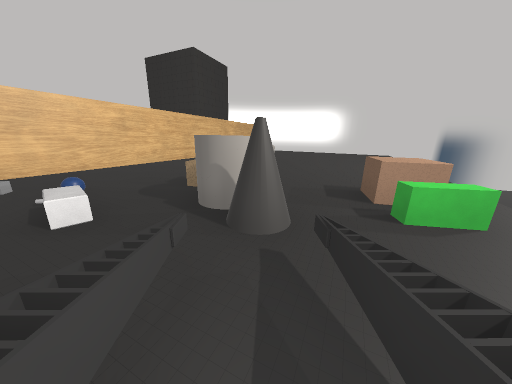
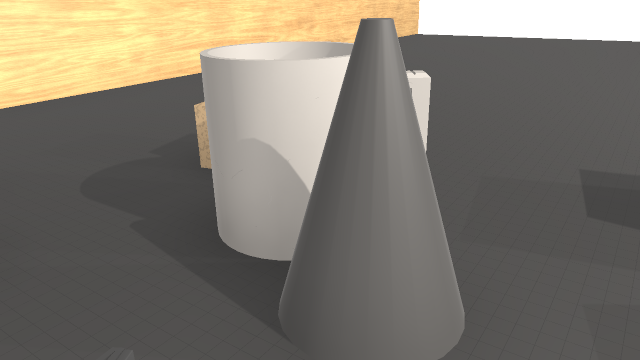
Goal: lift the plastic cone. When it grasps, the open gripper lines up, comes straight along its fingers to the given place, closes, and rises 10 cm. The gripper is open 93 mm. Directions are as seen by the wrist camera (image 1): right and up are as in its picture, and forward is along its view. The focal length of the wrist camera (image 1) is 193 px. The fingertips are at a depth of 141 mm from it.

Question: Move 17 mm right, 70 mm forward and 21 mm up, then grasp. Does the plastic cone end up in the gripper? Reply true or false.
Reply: true

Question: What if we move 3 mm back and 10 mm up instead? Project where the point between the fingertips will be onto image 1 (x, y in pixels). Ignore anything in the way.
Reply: [251, 207]

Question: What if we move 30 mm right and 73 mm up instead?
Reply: [292, 121]

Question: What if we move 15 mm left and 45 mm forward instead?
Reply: [236, 214]

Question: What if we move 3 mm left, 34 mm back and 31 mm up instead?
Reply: [243, 176]

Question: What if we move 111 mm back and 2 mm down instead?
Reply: [234, 342]

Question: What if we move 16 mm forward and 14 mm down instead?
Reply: [251, 235]

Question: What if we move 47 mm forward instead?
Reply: [252, 214]
